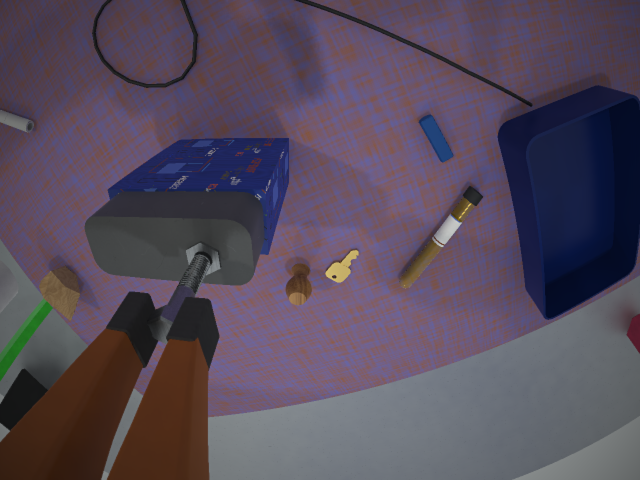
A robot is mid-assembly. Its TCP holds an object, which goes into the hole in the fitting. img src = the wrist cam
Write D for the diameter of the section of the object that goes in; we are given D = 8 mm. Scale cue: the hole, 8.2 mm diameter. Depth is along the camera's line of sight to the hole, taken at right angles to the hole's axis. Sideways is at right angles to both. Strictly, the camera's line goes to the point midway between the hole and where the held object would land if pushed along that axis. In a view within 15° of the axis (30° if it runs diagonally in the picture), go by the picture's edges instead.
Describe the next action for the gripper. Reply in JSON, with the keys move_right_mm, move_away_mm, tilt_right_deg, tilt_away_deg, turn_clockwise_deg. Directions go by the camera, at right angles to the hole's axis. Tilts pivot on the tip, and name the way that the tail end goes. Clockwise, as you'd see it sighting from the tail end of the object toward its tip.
{"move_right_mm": 0.0, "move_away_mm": 0.0, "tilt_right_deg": 0, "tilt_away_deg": 0, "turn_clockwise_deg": 0}
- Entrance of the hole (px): [203, 259]
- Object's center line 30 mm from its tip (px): [175, 312]
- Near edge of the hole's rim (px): [206, 252]
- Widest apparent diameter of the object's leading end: 19 px
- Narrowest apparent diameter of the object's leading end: 14 px
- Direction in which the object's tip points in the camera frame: [0.02, -0.52, 0.86]
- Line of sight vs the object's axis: 41°
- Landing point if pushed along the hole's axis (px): [203, 259]
